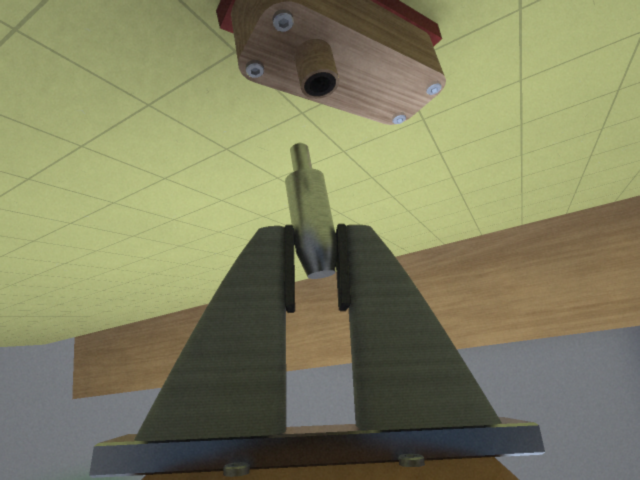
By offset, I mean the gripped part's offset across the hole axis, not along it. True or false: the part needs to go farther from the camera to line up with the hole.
False
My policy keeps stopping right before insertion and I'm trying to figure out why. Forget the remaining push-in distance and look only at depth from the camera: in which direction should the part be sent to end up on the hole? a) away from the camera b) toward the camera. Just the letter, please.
b
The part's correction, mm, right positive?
9.8 mm
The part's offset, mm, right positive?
-9.8 mm
